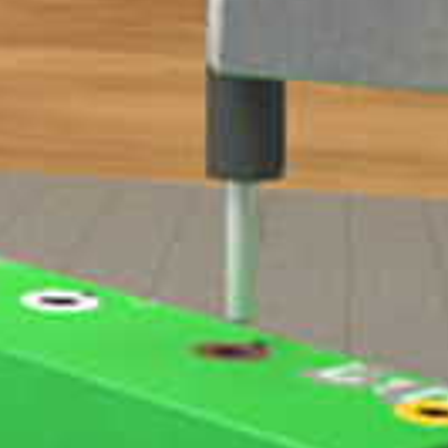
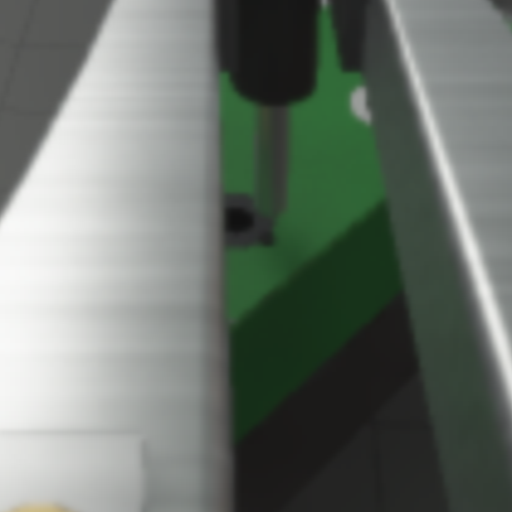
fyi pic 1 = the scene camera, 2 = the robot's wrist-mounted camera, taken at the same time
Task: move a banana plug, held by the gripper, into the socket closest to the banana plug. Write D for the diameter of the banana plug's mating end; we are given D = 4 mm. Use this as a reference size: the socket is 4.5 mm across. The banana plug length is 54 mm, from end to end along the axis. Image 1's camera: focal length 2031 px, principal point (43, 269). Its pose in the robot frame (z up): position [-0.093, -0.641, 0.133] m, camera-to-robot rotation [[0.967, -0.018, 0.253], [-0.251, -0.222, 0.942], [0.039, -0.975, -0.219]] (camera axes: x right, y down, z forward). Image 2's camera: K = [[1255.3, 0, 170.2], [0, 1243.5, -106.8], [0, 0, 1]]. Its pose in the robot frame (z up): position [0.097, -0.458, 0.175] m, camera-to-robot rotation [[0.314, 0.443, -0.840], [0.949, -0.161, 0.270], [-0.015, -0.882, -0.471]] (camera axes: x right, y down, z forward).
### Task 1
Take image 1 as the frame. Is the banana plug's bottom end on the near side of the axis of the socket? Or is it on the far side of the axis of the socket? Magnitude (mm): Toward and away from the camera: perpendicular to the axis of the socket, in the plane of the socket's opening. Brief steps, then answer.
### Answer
Image 1: lower end at (243, 320), socket at (230, 352)
Image 2: lower end at (270, 209), socket at (235, 220)
Let g be the gap along the axis, d the offset away from image 1's camera, and s the offset to the right in image 1
s ≈ 1.3 mm
In image 1 it looks 3.9 mm out along the axis: 0.97 g + 0.25 d = 3.9
In image 2 it looks 4.1 mm across the axis (right is positive): 1.0 d + 0.01 s = 4.1
Solving: g = 3.0 mm, d = 4.1 mm
=> 4.1 mm to the far side
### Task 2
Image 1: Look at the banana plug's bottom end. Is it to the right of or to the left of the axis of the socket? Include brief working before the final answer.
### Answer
Lower end at (243, 320), socket at (230, 352)
Gap along the axis ≈ 2.9 mm
Pushed straight in, it lands at (241, 344)
Its miss has a component of 10.4 px right
Scale that way ≈ 8.24 px/mm
Offset = 10.4 / 8.24 = 1.3 mm
=> right
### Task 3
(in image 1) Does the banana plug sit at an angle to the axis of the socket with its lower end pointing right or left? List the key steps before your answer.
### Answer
Lower end at (243, 320)
20 mm back along its center line: (245, 159)
If it were straight, that would be at (253, 159)
The difference has a component of 7.7 px left
At about 8.35 px/mm, that's 7.7 / 8.35 = 0.9 mm
Its upper end leans asin(0.9 / 20) = 3° that way, so its lower end points right
=> right
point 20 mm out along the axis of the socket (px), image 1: (240, 189)
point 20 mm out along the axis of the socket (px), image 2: (236, 85)
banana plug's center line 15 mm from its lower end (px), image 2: (273, 103)
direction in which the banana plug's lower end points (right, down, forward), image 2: [0.02, 0.90, 0.43]
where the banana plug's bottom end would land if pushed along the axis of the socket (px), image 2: (270, 228)
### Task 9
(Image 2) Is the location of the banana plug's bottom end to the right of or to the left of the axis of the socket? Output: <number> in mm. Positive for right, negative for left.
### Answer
4.1
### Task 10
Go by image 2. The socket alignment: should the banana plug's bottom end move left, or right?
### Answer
left
